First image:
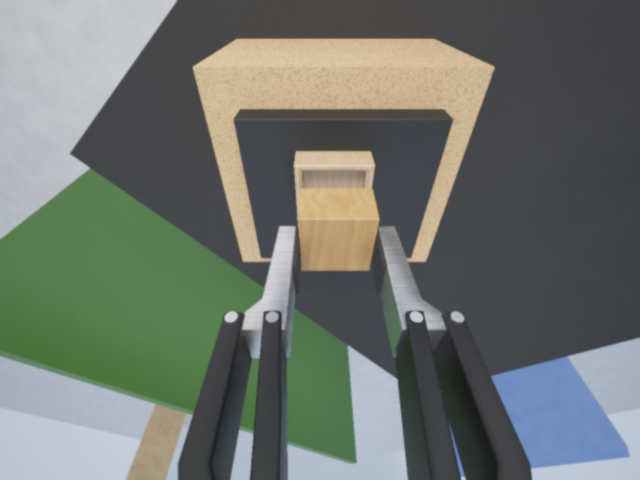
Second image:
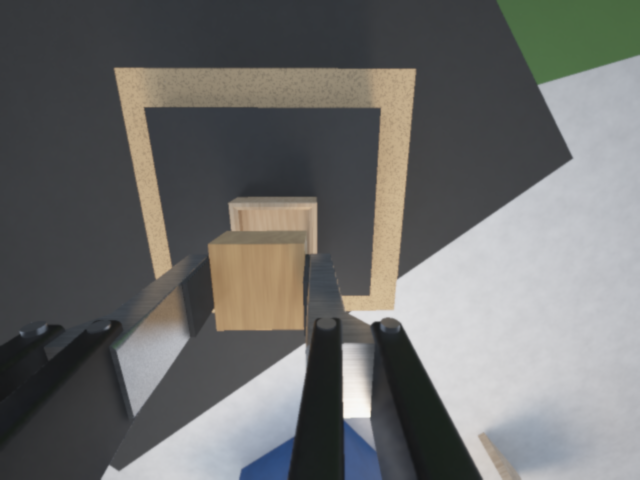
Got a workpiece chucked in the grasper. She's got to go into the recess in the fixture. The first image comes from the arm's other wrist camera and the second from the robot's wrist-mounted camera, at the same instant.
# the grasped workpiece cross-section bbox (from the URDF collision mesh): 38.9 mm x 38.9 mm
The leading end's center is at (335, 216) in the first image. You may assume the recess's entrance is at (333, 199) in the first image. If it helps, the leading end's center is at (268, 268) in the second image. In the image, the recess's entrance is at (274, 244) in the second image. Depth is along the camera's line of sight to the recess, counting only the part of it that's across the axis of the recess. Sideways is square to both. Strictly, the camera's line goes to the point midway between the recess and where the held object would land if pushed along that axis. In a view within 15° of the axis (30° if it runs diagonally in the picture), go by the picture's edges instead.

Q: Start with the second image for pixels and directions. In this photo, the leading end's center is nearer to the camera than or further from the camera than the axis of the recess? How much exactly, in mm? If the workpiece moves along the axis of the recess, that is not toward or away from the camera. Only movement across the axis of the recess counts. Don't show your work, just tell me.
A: 4.3 mm further

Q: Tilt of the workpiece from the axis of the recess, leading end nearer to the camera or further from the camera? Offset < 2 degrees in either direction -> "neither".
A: Further

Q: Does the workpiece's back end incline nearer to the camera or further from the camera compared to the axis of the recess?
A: Nearer
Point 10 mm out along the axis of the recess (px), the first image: (333, 208)
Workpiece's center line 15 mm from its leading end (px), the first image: (336, 233)
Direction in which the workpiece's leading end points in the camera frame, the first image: [0.00, -0.71, 0.70]
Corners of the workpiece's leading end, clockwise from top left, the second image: (227, 230), (306, 230), (307, 302), (233, 303)
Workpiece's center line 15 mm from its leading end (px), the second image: (263, 279)
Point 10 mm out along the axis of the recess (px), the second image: (272, 250)
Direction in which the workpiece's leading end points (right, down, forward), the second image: [-0.01, -0.25, 0.97]
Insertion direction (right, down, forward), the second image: [-0.02, -0.31, 0.95]
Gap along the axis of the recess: 24.1 mm
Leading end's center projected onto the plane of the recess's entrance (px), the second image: (275, 252)
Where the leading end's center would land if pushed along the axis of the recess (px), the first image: (333, 193)

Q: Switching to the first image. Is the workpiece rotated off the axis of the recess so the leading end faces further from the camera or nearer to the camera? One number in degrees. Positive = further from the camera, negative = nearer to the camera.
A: -4

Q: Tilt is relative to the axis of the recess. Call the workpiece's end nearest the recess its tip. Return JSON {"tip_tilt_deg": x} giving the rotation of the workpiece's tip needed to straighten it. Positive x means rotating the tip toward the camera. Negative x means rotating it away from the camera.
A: {"tip_tilt_deg": -4}

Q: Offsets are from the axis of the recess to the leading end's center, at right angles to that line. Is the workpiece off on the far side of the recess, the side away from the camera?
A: No

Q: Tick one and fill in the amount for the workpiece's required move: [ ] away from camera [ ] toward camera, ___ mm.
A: Away from camera, 4.6 mm

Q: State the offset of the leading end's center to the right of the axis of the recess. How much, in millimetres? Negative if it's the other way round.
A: 0.5
